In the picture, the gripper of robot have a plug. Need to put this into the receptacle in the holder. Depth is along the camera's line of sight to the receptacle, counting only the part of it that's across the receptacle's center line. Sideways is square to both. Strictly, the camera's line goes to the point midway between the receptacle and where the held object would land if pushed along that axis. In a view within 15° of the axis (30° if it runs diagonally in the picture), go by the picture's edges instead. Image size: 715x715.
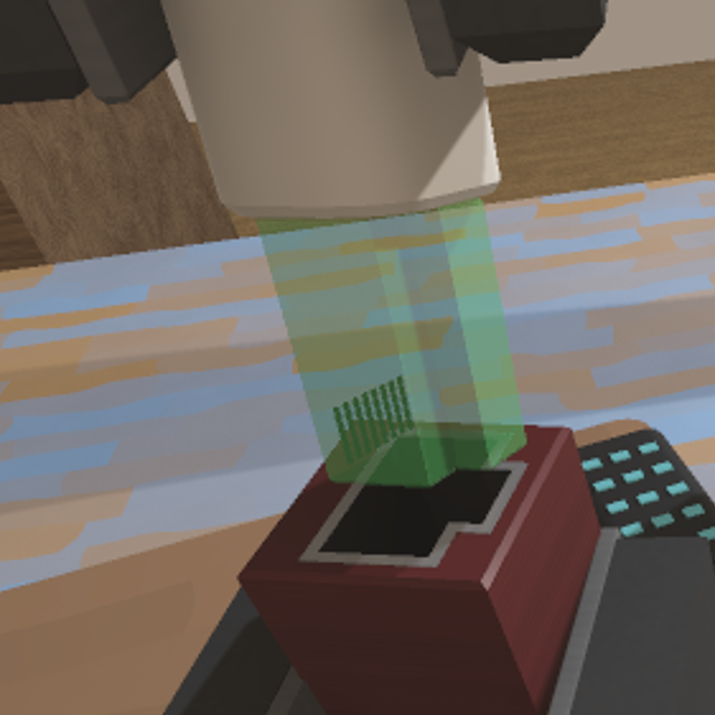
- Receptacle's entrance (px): (412, 493)
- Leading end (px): (430, 455)
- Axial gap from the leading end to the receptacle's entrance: 2 mm
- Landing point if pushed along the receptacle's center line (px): (440, 478)
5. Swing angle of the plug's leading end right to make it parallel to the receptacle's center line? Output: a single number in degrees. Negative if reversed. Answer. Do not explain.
9
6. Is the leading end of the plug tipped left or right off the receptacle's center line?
Left
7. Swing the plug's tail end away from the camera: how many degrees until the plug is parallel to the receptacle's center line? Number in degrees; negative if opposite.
-14
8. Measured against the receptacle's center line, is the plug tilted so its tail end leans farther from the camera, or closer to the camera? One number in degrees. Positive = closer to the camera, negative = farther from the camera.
-14
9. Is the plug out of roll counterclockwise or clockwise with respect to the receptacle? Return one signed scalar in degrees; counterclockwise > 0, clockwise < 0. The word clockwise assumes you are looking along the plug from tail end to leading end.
-3
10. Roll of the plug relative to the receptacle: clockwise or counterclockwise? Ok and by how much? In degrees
3° clockwise
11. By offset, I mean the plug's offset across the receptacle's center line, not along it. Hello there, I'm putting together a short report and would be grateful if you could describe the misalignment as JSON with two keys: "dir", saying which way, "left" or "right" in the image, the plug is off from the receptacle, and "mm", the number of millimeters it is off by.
{"dir": "right", "mm": 2}
